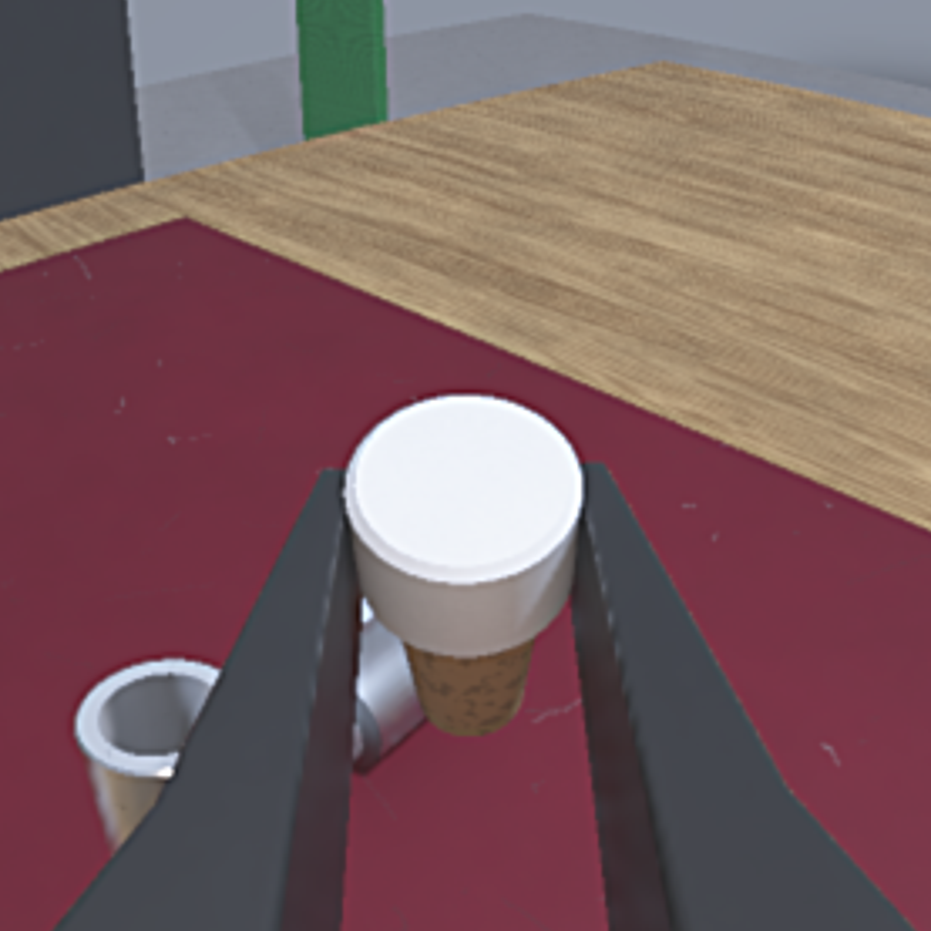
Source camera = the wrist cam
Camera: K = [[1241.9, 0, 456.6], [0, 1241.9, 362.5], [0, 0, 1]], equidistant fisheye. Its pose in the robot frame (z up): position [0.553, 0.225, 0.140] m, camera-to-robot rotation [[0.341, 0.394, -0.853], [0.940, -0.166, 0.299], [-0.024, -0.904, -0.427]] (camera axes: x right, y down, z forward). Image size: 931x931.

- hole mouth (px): (160, 713)
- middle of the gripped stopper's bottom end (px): (470, 690)
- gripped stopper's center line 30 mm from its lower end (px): (464, 535)
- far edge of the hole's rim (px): (161, 673)
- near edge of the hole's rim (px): (159, 756)
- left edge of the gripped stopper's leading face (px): (418, 698)
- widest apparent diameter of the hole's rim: 127 px
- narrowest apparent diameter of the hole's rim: 82 px
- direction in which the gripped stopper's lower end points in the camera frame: [0.03, 0.69, 0.72]
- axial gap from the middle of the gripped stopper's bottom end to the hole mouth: 7.5 mm
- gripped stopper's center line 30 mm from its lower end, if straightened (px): (464, 459)
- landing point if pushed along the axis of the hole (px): (471, 738)
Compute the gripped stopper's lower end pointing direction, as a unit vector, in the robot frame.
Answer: [-0.34, 0.12, -0.93]
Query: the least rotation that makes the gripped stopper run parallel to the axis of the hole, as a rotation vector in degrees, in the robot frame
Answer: [-7, -20, 0]
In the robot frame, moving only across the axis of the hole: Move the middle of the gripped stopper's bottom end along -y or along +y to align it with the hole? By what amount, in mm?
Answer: -y, 33.9 mm
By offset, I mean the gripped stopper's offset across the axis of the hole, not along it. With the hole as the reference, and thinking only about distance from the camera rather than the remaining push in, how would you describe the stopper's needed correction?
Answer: Further from the camera
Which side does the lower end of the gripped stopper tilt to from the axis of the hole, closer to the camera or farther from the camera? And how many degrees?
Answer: farther, 21 deg
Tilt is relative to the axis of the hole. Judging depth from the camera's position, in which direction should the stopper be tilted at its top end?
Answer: Away from the camera's position
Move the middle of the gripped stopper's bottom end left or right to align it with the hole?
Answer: left
